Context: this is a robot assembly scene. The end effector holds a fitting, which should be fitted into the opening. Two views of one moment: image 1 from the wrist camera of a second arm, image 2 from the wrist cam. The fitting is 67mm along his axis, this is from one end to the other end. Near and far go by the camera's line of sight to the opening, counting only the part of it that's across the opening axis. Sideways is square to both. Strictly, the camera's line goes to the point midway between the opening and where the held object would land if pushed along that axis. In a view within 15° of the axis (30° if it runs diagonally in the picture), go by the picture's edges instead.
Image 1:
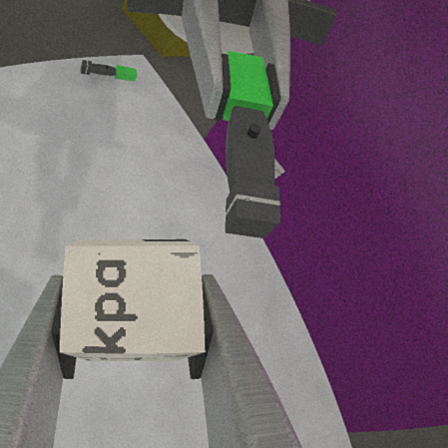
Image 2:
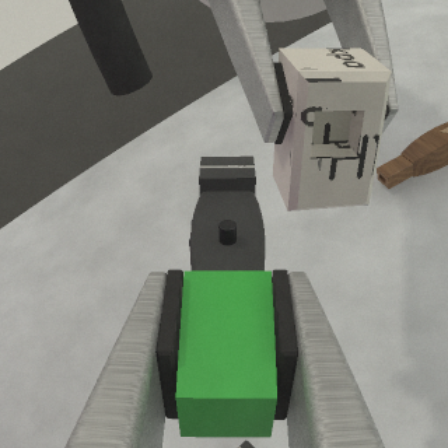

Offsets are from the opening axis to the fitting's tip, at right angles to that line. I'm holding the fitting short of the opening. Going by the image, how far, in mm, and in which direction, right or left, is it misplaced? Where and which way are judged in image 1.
30.0 mm, right
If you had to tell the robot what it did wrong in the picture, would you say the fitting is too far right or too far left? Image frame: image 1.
I'd say it's too far right.
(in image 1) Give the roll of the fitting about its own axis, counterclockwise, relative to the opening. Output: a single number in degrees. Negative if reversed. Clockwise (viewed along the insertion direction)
0.4
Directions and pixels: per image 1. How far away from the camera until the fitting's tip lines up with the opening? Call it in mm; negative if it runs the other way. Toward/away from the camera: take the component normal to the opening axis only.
-11.1
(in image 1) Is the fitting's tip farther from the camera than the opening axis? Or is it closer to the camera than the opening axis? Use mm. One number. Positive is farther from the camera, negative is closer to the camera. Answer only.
11.1
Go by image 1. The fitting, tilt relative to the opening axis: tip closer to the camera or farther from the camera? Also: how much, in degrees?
0.7° farther
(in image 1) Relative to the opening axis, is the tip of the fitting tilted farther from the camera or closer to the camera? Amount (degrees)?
0.7° farther
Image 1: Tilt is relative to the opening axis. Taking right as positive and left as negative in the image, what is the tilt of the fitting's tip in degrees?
-8.4°
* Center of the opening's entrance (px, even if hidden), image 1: (138, 262)
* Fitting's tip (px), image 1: (251, 228)
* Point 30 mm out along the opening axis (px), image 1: (136, 160)
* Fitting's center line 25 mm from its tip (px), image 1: (250, 153)
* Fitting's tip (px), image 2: (227, 178)
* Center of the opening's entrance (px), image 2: (337, 134)
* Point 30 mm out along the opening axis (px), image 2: (380, 196)
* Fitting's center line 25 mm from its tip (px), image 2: (227, 239)
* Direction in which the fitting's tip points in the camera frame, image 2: [0.06, -0.57, 0.82]
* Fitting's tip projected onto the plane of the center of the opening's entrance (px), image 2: (221, 156)
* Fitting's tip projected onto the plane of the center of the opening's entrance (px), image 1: (256, 267)
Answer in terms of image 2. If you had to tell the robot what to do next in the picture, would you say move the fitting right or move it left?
I'd say move it right.
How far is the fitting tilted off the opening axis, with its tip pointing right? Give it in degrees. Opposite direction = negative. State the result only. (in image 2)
6.1
